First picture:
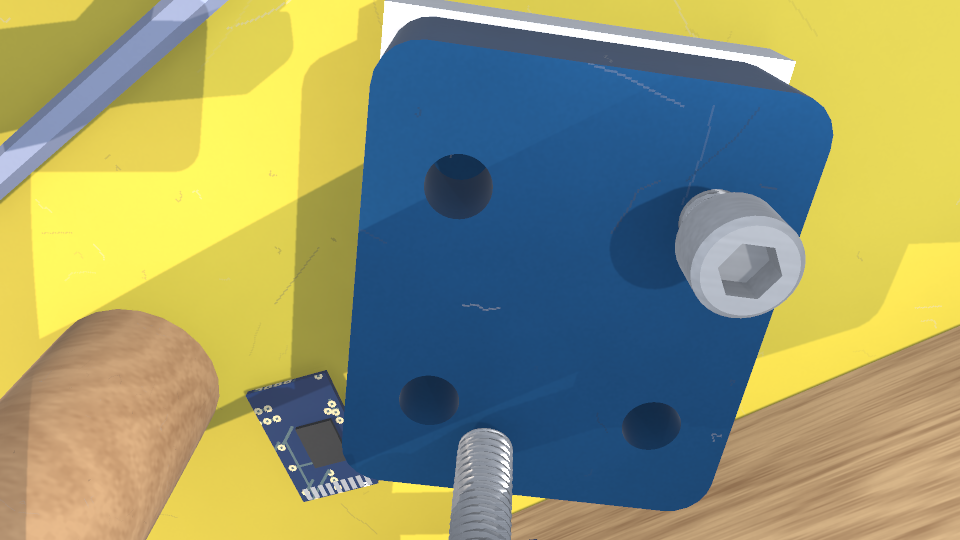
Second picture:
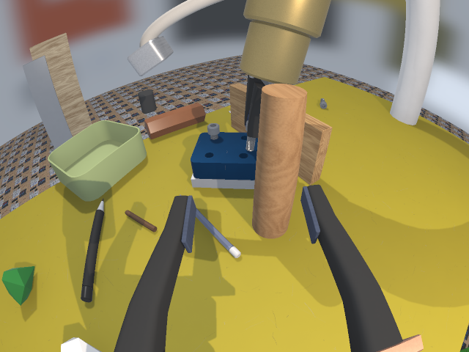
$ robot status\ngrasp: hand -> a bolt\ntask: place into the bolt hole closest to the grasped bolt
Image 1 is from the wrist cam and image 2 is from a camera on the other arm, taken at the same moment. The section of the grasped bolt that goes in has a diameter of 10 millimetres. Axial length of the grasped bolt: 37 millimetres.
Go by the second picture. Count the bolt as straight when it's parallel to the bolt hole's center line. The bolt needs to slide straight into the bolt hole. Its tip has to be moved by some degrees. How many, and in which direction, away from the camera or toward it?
2 degrees, toward the camera.

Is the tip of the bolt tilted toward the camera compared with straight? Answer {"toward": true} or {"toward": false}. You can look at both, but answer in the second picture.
{"toward": false}

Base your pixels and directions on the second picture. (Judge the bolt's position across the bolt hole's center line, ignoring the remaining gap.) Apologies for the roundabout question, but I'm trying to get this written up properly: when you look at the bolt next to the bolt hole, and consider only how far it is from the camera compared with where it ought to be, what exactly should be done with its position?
Move it closer to the camera

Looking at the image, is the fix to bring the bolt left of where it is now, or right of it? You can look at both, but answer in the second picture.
The fix is to bring it left.

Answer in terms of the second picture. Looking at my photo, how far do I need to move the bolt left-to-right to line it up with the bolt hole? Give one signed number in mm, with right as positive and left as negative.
-7.4 mm

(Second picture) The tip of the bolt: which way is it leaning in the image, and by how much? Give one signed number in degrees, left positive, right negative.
6°

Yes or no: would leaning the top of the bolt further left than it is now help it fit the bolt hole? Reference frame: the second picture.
yes
